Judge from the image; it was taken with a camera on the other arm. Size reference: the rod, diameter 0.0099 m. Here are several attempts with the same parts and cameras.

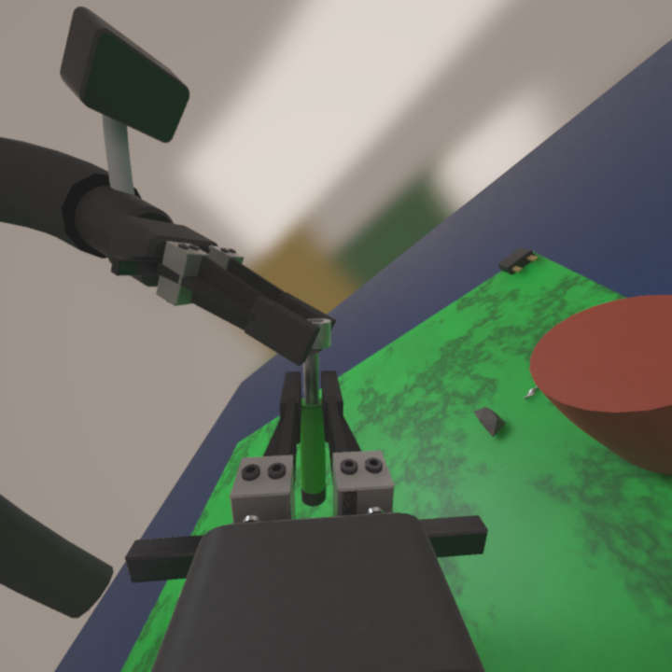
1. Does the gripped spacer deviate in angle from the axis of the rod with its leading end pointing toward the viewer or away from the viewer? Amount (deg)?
0°

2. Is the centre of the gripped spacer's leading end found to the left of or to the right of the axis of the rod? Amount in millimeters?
right, 4 mm
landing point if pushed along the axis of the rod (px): [316, 352]
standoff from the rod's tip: 5 mm

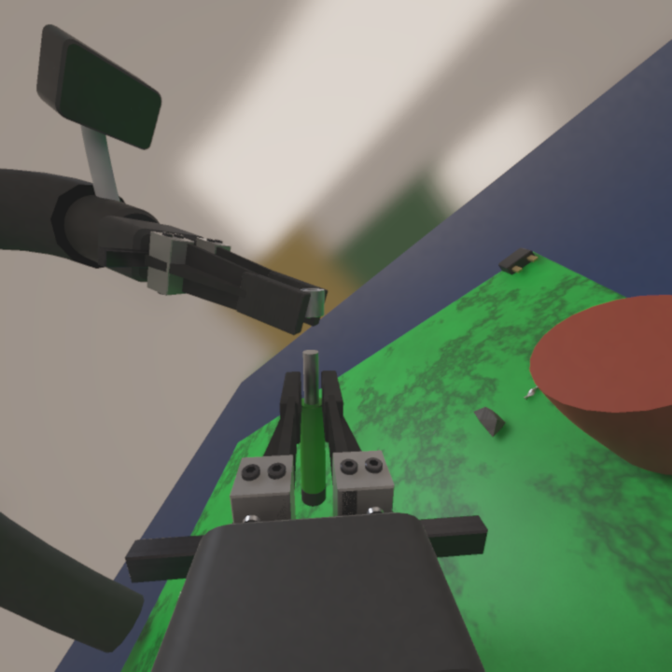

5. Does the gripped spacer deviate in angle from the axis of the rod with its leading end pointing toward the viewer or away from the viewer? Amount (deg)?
0°

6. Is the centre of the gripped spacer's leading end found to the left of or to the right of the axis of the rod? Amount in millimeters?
0 mm
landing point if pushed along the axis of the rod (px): [310, 351]
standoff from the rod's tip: 24 mm

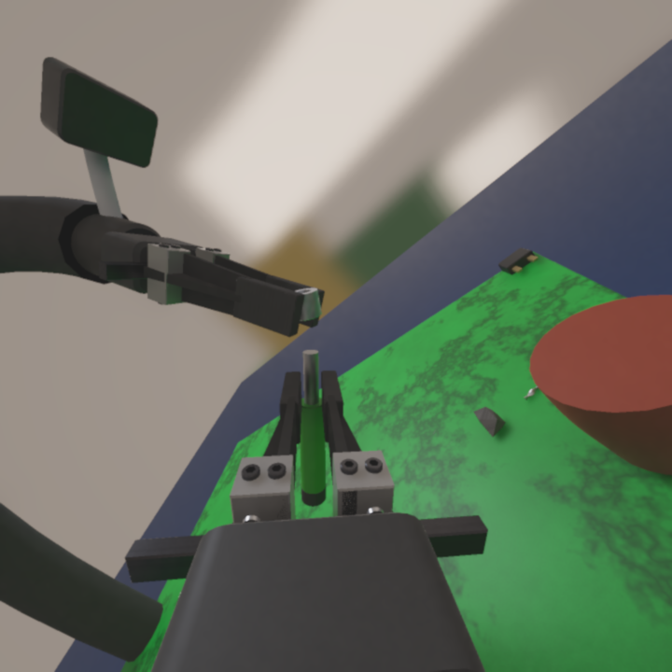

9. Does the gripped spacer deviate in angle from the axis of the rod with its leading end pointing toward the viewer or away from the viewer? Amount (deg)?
away, 6°

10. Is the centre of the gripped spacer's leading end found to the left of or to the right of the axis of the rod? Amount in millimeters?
left, 1 mm
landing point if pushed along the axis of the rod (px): [308, 351]
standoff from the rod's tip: 23 mm

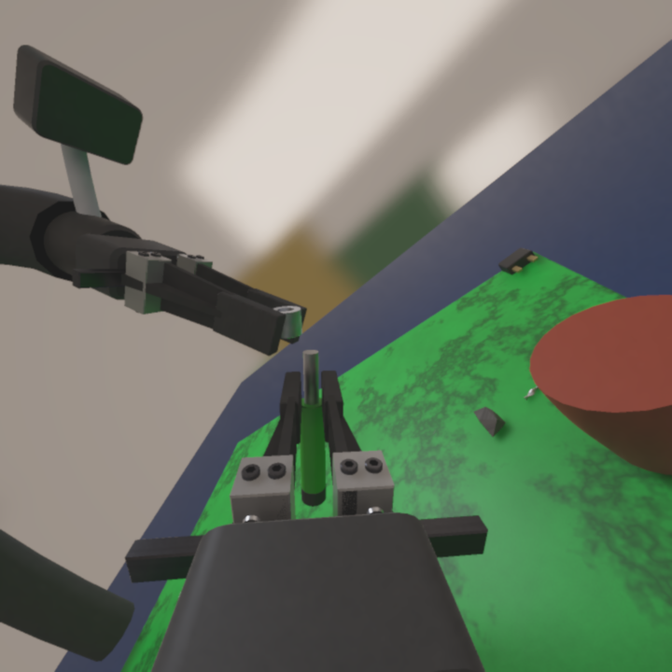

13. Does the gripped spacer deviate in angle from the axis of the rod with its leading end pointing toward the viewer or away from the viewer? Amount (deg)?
away, 5°

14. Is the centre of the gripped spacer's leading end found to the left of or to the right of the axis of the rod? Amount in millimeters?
left, 14 mm
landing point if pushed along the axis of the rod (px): [288, 352]
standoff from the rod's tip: 12 mm

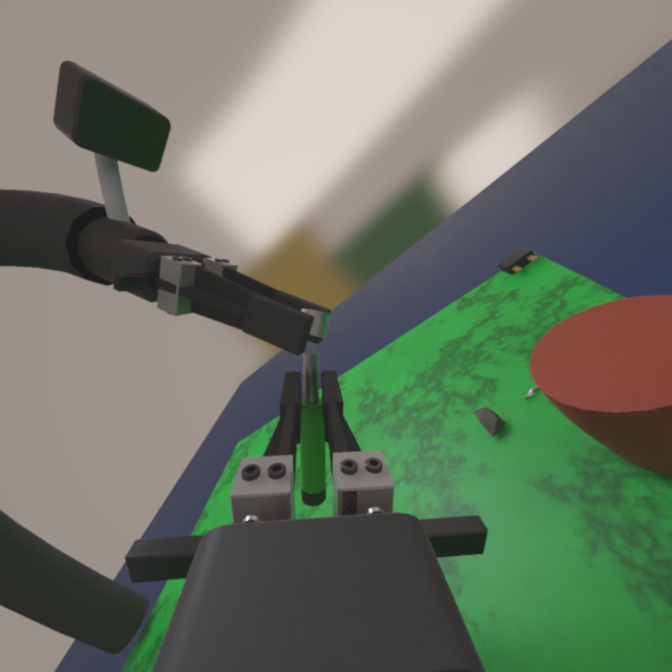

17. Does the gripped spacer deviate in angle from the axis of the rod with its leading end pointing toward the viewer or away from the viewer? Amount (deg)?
toward, 11°

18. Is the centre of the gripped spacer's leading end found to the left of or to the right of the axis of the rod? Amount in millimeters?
right, 1 mm
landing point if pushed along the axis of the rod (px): [312, 350]
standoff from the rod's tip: 10 mm

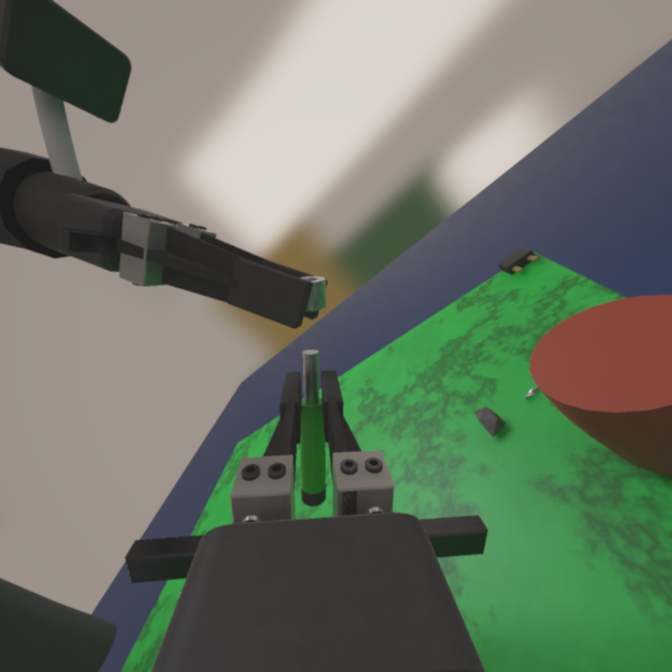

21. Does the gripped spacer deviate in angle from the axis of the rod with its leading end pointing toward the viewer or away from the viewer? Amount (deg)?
away, 9°

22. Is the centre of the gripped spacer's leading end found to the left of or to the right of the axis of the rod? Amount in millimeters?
right, 1 mm
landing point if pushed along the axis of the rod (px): [312, 357]
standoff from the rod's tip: 30 mm

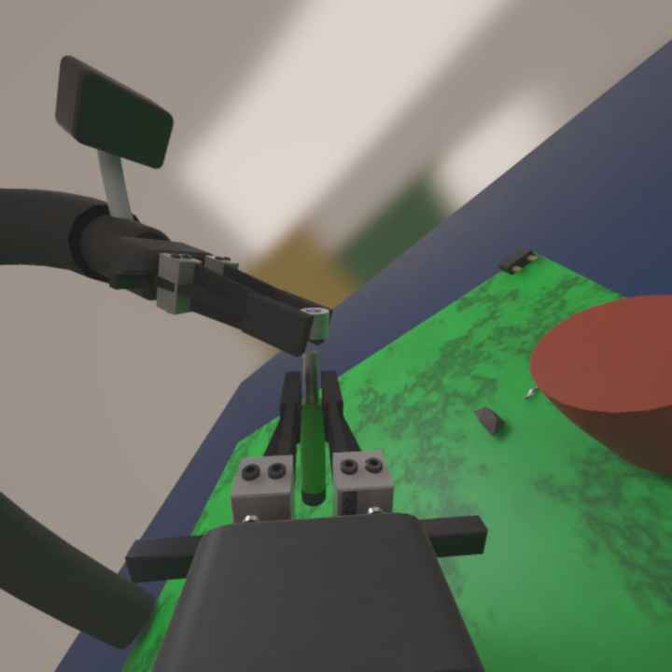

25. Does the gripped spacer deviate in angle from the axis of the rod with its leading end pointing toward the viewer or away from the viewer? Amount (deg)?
away, 4°

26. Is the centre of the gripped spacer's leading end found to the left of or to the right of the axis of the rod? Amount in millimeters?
right, 2 mm
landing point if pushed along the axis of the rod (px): [314, 353]
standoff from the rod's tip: 11 mm

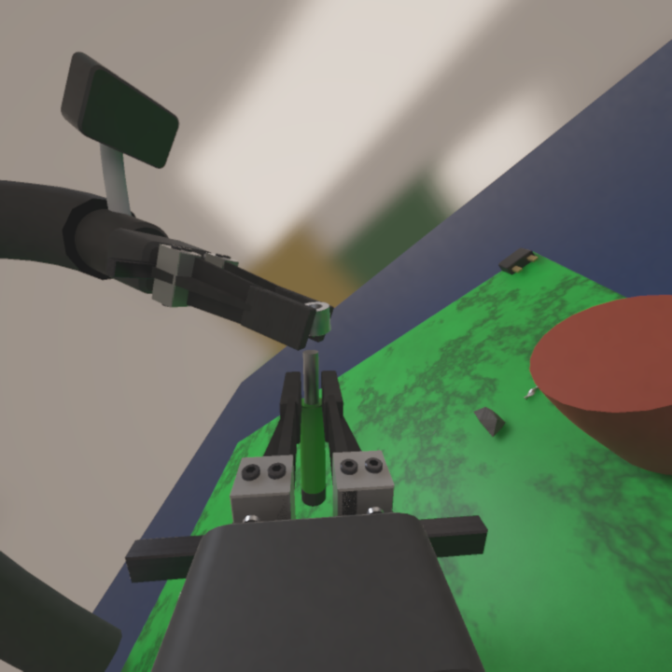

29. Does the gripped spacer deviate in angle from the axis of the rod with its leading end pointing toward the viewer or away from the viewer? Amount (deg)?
away, 10°

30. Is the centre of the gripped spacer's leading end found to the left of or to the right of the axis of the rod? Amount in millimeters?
right, 4 mm
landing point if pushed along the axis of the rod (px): [316, 352]
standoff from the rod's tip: 14 mm
